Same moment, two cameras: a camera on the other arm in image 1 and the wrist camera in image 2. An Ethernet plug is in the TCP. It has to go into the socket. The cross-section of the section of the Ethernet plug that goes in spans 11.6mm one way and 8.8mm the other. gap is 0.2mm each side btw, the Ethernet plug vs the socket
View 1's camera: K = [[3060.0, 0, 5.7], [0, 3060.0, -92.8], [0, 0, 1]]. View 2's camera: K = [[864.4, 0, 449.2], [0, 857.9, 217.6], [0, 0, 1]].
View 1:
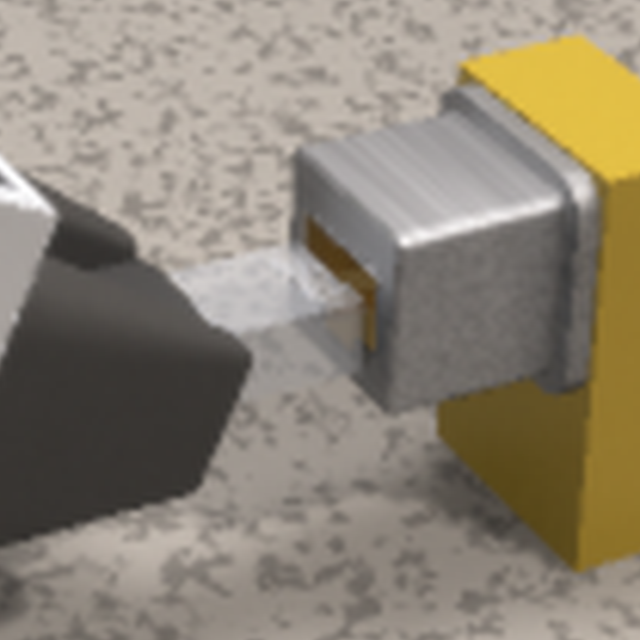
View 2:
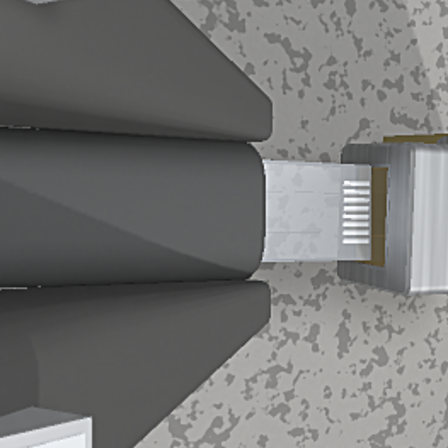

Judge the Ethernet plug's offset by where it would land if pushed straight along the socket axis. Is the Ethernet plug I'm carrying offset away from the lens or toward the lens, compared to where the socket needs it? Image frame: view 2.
It's offset away from the lens.
